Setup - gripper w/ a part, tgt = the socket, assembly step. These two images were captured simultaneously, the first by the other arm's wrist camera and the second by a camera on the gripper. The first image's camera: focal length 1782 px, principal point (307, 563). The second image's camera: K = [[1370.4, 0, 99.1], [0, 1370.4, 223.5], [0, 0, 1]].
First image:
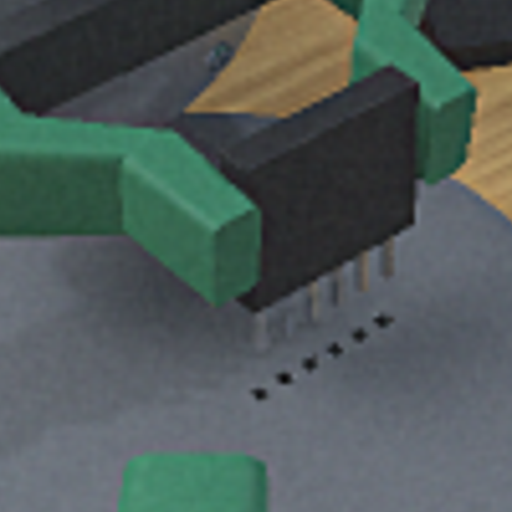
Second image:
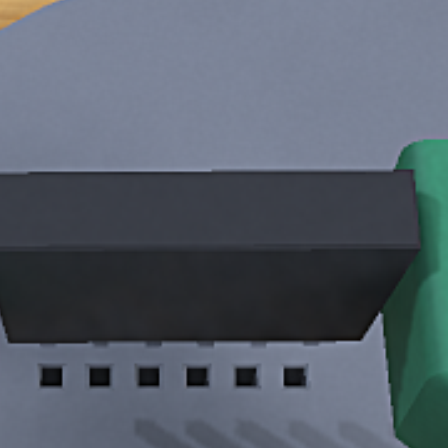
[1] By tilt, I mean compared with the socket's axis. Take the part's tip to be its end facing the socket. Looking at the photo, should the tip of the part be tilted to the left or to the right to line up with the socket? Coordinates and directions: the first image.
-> To the left.
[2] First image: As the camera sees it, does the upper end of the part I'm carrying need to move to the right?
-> Yes
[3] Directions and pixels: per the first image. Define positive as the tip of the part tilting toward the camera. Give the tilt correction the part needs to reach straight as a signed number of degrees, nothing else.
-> -6
